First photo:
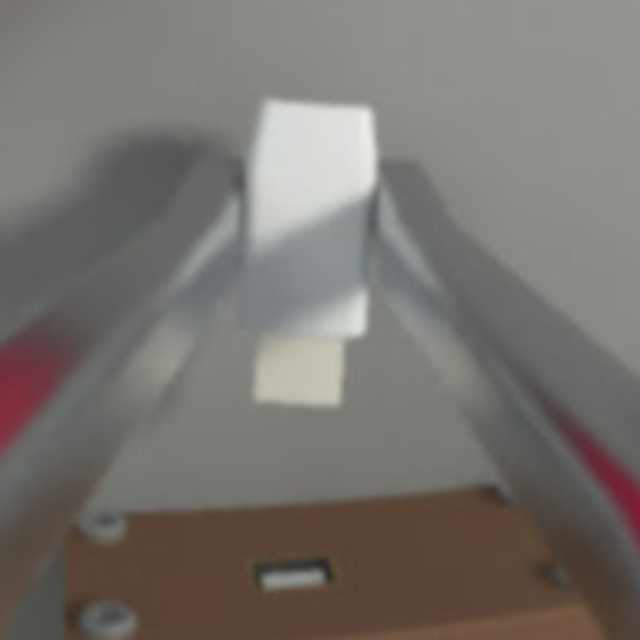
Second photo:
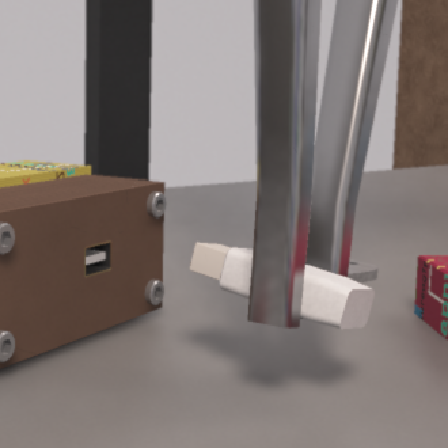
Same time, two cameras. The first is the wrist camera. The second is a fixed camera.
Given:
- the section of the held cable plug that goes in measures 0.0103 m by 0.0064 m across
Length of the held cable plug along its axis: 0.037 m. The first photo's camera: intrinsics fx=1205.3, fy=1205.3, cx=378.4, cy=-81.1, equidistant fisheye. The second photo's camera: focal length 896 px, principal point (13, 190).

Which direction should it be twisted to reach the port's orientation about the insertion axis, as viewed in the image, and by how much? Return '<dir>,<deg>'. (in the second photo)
counterclockwise,10
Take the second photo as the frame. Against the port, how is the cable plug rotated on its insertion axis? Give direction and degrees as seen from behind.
Clockwise 10°
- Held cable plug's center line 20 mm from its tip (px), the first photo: (306, 239)
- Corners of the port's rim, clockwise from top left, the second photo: (85, 248), (110, 242), (110, 268), (85, 275)
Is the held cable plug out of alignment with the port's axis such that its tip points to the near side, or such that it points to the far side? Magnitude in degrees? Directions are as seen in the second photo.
2 degrees to the far side
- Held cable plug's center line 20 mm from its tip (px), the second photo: (283, 283)
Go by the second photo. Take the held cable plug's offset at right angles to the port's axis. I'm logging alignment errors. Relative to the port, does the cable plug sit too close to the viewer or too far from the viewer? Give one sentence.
It sits too close to the viewer.
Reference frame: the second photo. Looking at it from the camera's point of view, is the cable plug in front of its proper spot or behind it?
front
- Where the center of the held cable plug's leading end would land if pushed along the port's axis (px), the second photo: (99, 240)
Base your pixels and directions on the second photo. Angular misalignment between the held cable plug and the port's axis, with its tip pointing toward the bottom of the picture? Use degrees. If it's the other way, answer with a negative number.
-9
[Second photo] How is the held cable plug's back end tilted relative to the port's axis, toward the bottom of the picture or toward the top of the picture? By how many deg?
9 degrees down
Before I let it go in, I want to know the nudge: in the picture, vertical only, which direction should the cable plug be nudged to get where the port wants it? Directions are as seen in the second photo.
Down
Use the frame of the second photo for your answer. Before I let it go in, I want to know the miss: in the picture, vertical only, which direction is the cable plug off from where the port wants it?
Up
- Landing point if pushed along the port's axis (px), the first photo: (296, 590)
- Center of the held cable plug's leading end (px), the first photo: (296, 397)
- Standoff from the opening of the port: 29.2 mm
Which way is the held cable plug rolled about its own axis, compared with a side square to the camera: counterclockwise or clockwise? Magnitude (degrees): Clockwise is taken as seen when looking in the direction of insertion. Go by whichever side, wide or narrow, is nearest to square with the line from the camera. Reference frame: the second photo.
8 degrees counterclockwise
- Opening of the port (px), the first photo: (292, 572)
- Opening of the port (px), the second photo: (98, 258)
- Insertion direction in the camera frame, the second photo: [-0.75, -0.09, 0.65]
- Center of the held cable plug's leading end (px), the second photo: (204, 256)
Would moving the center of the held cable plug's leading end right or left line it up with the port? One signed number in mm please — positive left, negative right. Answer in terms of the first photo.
0.4
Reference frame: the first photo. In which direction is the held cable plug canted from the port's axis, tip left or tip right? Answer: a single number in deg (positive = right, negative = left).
-3
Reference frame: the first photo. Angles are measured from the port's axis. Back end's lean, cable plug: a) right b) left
a
